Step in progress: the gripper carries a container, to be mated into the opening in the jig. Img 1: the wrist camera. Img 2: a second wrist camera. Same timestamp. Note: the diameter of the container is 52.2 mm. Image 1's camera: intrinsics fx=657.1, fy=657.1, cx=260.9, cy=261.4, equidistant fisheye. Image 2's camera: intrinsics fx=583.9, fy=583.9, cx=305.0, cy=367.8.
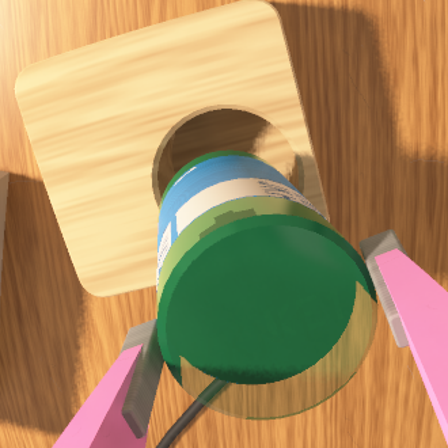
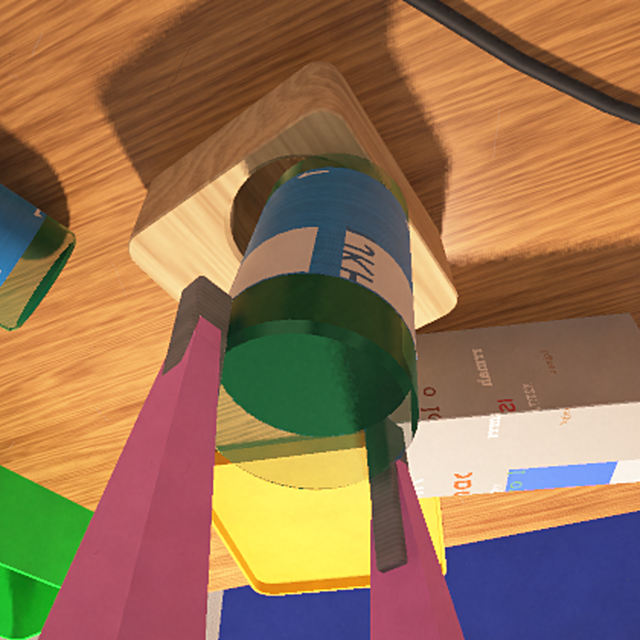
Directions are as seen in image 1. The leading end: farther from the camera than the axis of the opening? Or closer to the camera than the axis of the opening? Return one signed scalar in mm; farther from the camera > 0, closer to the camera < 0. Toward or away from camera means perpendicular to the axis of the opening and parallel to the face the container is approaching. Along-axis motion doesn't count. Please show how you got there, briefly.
Image 1: leading end at (227, 217), opening at (227, 180)
Image 2: leading end at (336, 223), opening at (301, 228)
Let g be the gap along the axis, d the offset away from image 1's camera, and s the offset to the right in image 1
s ≈ 2.5 mm
In image 1 it looks 13.9 mm out along the axis: 0.26 g + 0.97 d - 0.02 s = 13.9
In image 2 it looks -2.1 mm out along the axis: 0.53 g - 0.16 d - 0.83 s = -2.1
Solving: g = 4.0 mm, d = 13.3 mm
=> 13.3

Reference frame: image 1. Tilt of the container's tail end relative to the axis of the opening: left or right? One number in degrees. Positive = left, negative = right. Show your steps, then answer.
Leading end at (227, 217)
50 mm back along its center line: (243, 257)
If it were straight, that would be at (219, 267)
The difference has a component of 21.6 px right
At about 3.27 px/mm, that's 21.6 / 3.27 = 6.6 mm
Its tail end leans asin(6.6 / 50) = 8° that way, so its leading end points left
=> -8

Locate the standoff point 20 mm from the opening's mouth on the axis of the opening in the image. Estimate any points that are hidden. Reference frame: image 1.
(224, 194)

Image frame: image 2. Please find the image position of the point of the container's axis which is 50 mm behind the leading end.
(323, 295)

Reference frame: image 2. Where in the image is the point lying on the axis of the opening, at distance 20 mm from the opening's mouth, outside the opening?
(301, 259)

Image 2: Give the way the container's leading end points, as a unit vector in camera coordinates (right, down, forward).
[0.11, -0.62, 0.77]

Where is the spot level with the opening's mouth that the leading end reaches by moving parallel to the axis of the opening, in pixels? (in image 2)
(335, 217)

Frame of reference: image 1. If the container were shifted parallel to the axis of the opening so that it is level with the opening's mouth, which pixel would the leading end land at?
(228, 214)

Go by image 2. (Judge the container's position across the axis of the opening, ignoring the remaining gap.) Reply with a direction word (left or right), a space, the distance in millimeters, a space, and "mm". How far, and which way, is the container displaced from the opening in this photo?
right 12.9 mm

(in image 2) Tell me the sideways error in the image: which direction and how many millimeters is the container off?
Right, 12.9 mm
